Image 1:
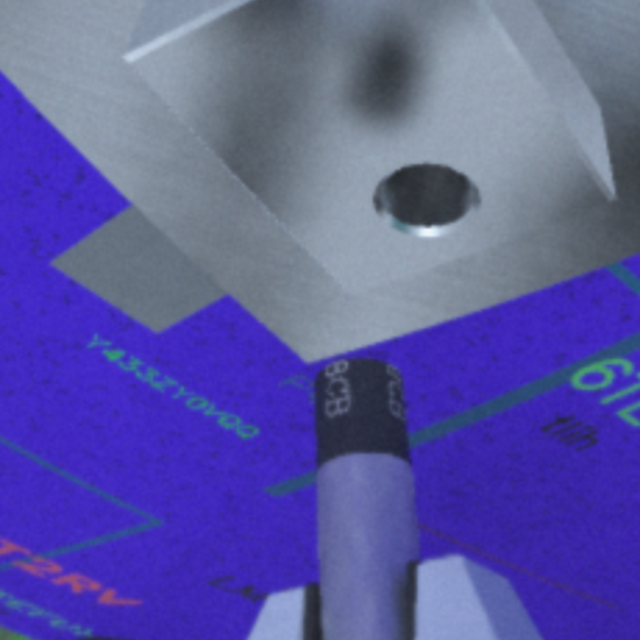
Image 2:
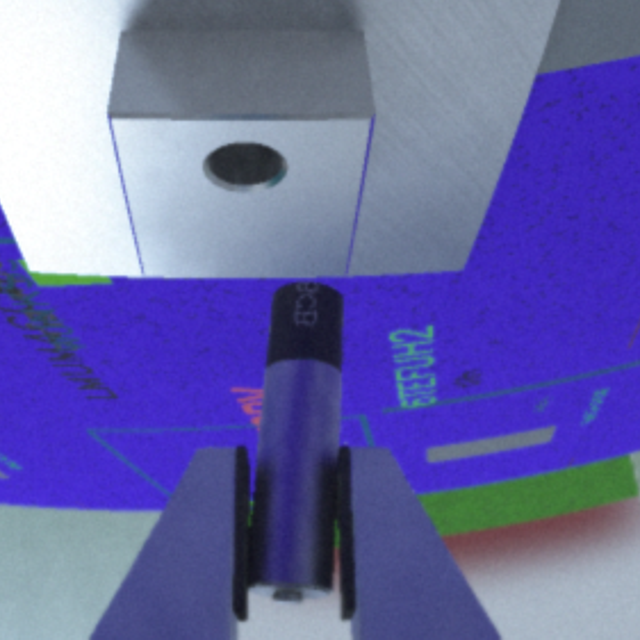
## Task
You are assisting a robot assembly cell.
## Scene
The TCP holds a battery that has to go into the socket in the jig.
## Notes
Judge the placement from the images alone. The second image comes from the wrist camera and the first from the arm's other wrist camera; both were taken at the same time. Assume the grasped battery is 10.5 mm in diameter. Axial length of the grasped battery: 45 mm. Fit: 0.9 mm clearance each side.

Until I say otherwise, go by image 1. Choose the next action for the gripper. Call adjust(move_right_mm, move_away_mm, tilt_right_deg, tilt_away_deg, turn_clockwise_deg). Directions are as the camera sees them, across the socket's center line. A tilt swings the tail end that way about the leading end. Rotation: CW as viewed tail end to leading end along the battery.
adjust(7.2, -5.5, -7, 0, 0)
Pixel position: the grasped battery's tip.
[358, 379]
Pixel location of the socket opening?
[426, 201]
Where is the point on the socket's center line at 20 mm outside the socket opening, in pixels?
[423, 324]
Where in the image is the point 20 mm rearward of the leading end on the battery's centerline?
[368, 531]
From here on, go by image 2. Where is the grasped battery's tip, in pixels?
[308, 298]
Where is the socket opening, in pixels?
[245, 168]
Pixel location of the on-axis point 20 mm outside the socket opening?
[245, 273]
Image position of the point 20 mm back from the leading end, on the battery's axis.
[300, 421]
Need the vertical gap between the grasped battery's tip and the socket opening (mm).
24.8
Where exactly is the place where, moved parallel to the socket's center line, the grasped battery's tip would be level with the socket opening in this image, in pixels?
[300, 165]
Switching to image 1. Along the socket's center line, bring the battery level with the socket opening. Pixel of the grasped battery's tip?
[370, 226]
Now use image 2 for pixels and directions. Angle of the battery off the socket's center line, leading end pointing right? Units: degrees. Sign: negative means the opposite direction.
5.8
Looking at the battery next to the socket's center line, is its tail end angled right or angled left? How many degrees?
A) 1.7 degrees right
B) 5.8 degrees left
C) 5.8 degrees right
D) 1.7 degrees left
B
